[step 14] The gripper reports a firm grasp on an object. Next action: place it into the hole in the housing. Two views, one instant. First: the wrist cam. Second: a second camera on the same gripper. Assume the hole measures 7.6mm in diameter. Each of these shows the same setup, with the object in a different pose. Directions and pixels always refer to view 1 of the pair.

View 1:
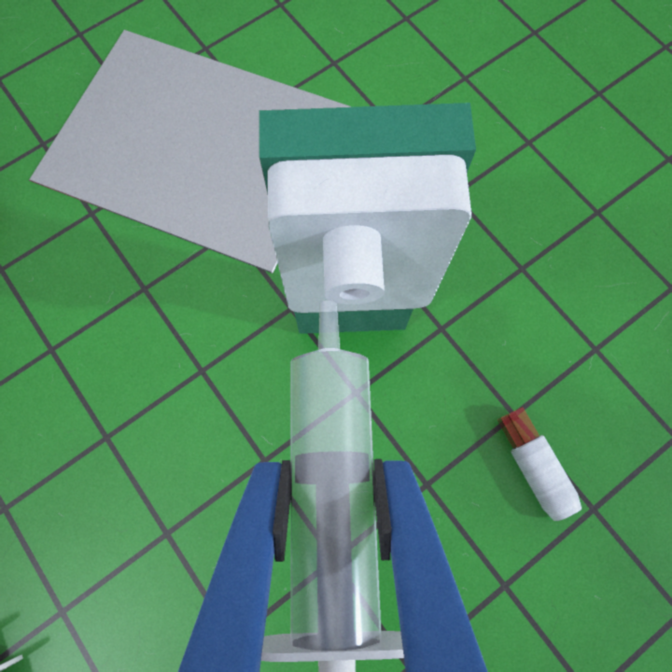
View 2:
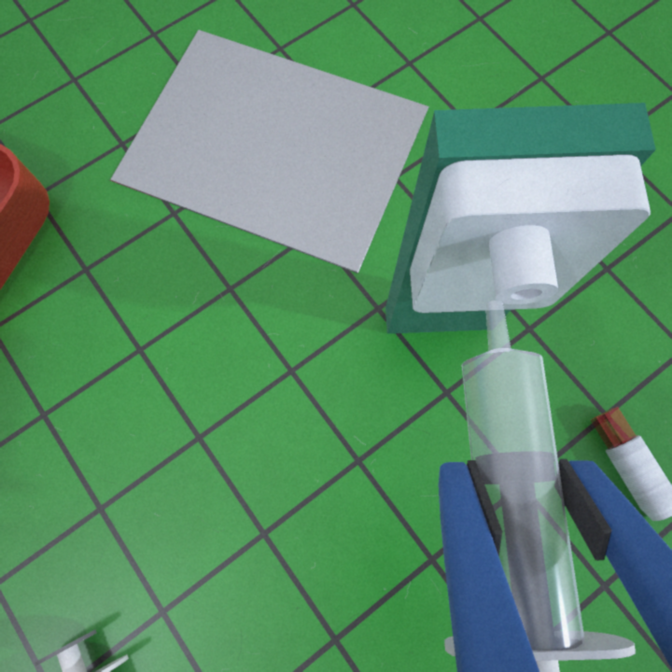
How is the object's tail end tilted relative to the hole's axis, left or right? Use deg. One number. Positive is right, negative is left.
-1

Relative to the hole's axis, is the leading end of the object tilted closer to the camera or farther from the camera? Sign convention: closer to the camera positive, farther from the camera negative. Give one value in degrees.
-2

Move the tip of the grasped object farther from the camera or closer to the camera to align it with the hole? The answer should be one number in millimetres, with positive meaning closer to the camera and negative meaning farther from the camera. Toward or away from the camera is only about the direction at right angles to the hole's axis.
5.4

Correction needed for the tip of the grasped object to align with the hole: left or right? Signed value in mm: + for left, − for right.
-6.9

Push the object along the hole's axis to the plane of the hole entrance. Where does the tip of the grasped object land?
(328, 302)

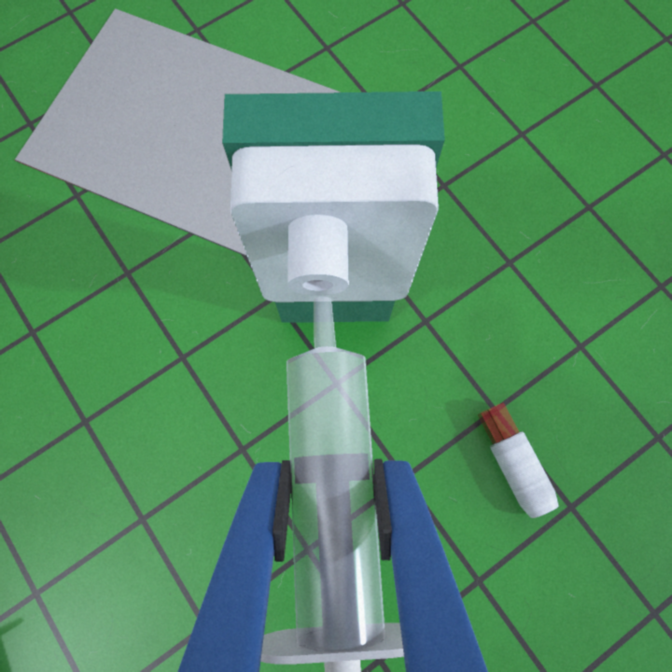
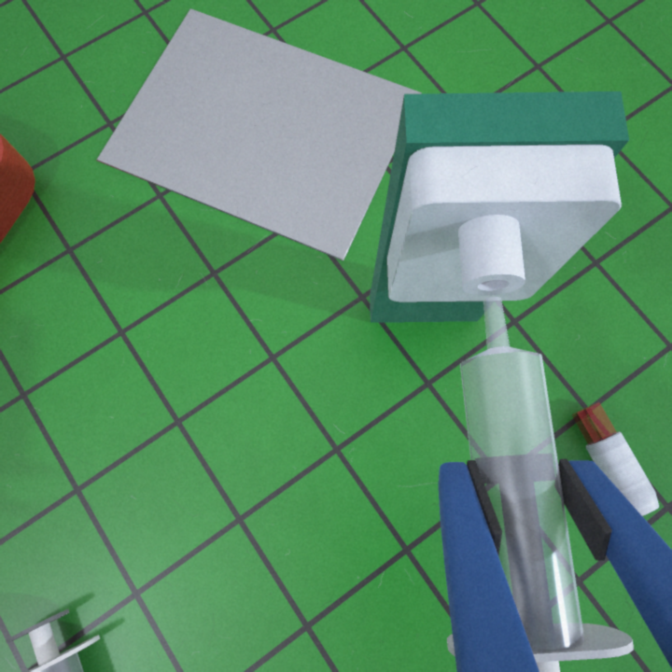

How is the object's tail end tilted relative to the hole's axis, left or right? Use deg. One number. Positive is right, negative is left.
3

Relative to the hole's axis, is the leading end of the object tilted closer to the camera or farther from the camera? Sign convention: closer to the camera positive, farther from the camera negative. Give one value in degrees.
1

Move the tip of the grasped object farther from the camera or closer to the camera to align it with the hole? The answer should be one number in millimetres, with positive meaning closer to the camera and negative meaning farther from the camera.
5.3

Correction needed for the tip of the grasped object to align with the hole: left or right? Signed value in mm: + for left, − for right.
1.1

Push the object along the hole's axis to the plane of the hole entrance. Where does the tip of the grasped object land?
(322, 292)
